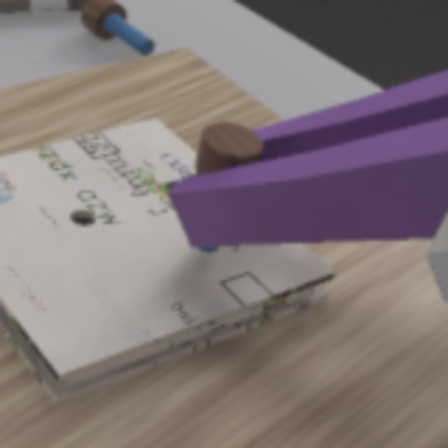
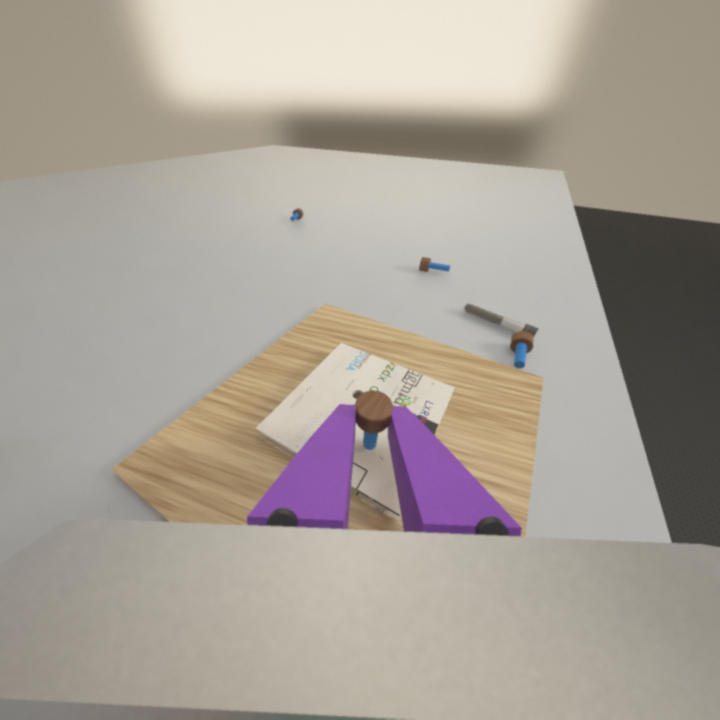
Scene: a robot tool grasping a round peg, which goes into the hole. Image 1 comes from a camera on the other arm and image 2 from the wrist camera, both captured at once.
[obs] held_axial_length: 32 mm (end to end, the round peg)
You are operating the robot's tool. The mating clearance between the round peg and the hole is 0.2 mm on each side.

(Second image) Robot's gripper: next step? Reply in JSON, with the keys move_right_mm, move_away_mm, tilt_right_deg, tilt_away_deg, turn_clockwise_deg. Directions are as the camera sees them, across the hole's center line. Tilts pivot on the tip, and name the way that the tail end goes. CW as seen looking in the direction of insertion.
{"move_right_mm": -7.2, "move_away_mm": 32.0, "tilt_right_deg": -1, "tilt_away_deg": 3, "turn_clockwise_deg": 0}
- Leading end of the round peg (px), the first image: (206, 244)
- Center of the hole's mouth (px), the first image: (83, 217)
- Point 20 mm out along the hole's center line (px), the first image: (90, 153)
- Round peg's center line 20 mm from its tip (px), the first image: (222, 180)
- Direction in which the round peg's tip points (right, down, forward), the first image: [-0.14, 0.84, 0.52]
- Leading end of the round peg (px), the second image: (369, 443)
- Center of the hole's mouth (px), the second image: (358, 394)
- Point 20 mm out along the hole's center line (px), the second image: (358, 369)
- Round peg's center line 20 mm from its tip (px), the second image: (372, 420)
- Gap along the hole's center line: 2.3 mm
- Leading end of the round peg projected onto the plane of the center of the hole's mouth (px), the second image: (369, 445)
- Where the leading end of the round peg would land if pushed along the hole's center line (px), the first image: (205, 251)
